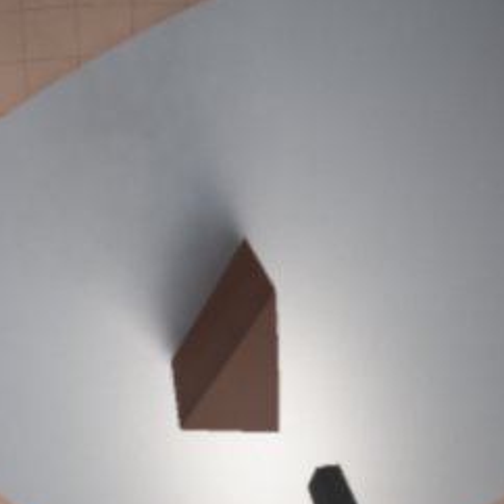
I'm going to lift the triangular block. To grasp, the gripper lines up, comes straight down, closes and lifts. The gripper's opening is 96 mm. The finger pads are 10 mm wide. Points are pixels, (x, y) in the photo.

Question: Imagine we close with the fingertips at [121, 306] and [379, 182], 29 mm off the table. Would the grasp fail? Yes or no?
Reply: Yes
